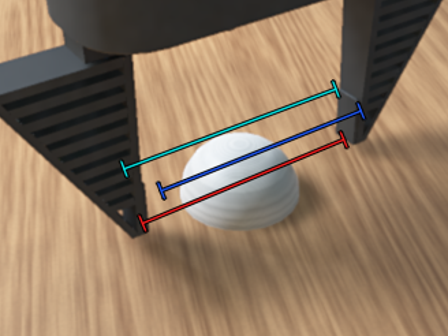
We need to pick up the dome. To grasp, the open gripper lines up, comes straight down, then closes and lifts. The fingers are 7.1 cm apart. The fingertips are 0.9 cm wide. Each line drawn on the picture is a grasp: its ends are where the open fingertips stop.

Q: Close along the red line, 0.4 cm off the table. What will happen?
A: It's held firmly, and lifts cleanly.
